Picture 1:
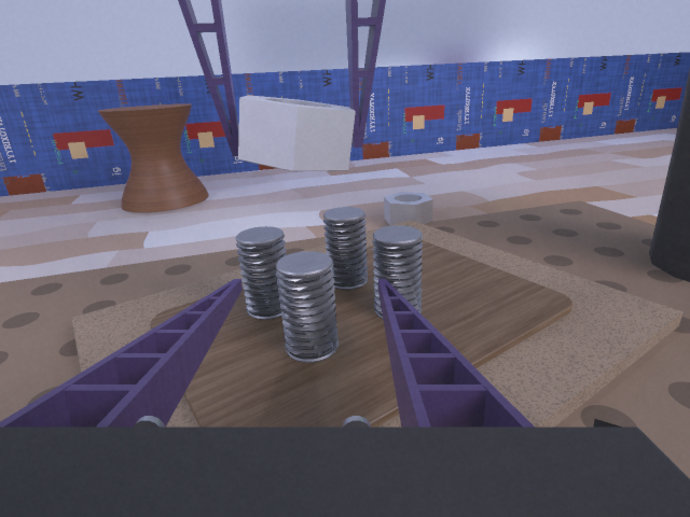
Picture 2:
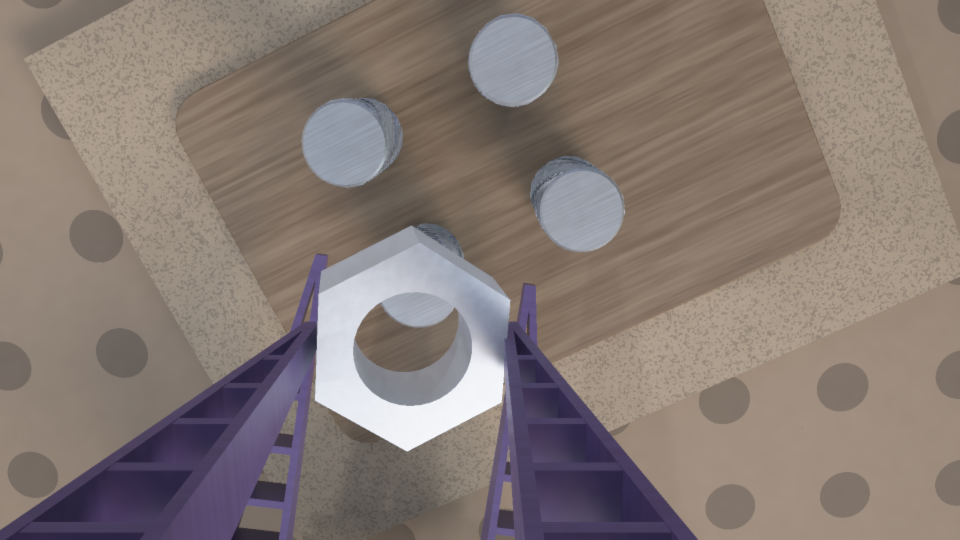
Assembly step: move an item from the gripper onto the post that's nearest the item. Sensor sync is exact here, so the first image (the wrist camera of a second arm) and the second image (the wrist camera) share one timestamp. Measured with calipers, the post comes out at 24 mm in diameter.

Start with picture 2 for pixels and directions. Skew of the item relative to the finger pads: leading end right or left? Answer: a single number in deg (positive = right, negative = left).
-9
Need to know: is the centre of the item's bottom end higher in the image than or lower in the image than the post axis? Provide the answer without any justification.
Higher
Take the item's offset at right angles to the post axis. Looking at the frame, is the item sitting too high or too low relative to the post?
Too high
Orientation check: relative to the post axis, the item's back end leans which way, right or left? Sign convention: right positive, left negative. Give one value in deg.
9
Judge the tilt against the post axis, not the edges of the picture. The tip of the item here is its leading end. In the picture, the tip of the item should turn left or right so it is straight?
right
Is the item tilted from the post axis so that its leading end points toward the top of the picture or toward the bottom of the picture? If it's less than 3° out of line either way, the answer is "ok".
ok
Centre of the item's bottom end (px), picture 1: [295, 159]
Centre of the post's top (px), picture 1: [304, 261]
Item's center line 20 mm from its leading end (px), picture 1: [299, 103]
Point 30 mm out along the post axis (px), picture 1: [297, 189]
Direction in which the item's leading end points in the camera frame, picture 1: [-0.12, 0.92, 0.36]
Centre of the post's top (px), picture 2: [418, 288]
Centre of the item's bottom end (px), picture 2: [405, 321]
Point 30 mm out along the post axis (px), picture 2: [408, 317]
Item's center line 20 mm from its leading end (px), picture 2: [413, 349]
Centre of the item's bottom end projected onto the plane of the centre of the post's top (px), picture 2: [418, 280]
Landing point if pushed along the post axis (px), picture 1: [304, 259]
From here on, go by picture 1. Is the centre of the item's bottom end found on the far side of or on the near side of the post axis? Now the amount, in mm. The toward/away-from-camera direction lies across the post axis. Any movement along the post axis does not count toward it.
Far side, 2 mm
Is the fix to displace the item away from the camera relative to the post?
No
